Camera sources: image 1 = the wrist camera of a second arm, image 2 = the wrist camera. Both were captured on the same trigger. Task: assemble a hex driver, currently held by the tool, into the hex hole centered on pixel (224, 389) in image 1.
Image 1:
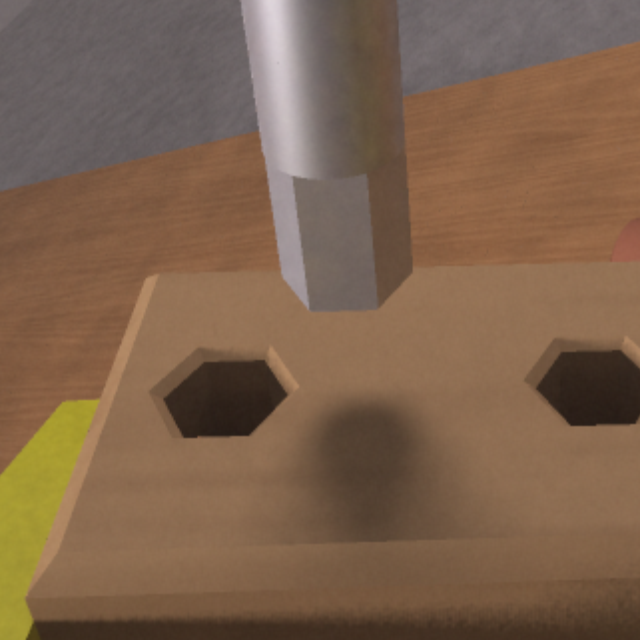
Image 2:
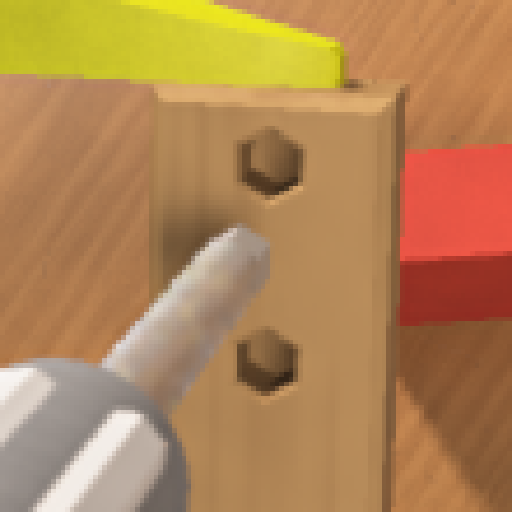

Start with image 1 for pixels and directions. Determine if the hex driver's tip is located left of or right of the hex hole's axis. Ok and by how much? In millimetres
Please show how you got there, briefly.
Tip at [348, 280], hex hole at [224, 389]
Gap along the axis ≈ 10.1 mm
Pushed straight in, it lands at [360, 399]
Its miss has a component of 133.4 px right
Scale that way ≈ 15.0 px/mm
Offset = 133.4 / 15.0 = 8.9 mm
Answer: right, 8.9 mm

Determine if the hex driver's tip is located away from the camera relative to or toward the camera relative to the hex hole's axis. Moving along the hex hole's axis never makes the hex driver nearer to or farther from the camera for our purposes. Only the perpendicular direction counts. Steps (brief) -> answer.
Image 1: tip at [348, 280], hex hole at [224, 389]
Image 2: tip at [242, 257], hex hole at [268, 166]
Let g be the gap along the axis, d the offset away from image 1's camera, and s the offset to the right in image 1
s ≈ 8.9 mm
In image 1 it looks 4.9 mm out along the axis: 0.75 g + 0.66 d - 0.05 s = 4.9
In image 2 it looks 10.3 mm out along the axis: 0.24 g - 0.77 d + 0.59 s = 10.3
Solving: g = 10.1 mm, d = -3.4 mm
Answer: toward

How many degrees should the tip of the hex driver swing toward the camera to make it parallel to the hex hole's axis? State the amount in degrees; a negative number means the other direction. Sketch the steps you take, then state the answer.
If it were straight, the hex driver would be seen about 53° from end-on
It's seen about 53° from end-on
Its tail end leans 53 - 53 = 0°
Answer: 0

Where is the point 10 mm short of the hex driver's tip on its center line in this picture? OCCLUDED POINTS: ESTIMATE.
[334, 141]

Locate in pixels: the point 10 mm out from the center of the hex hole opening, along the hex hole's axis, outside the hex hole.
[201, 272]

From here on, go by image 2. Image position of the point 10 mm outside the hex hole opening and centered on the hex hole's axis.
[255, 181]

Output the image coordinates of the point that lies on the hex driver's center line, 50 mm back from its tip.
[152, 369]

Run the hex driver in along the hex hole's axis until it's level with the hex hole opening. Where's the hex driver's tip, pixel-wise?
[256, 239]
